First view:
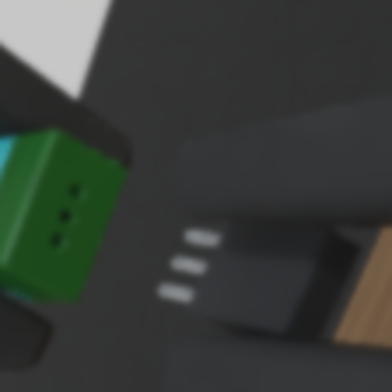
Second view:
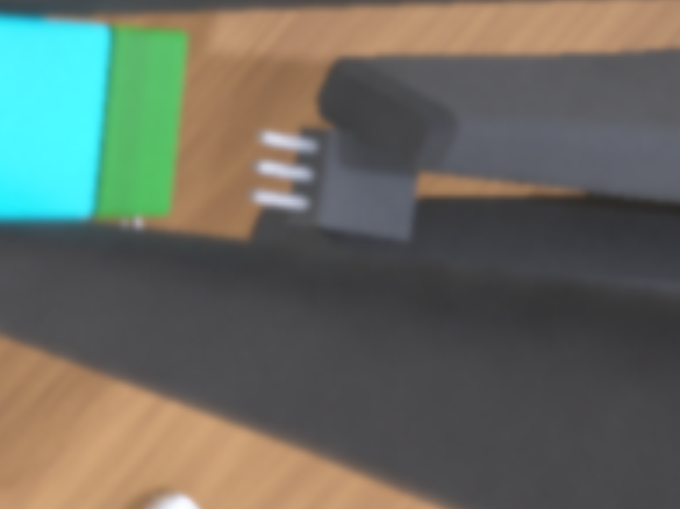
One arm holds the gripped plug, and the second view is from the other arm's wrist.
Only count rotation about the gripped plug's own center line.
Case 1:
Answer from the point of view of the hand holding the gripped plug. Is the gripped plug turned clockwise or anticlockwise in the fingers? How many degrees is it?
Clockwise, 23°
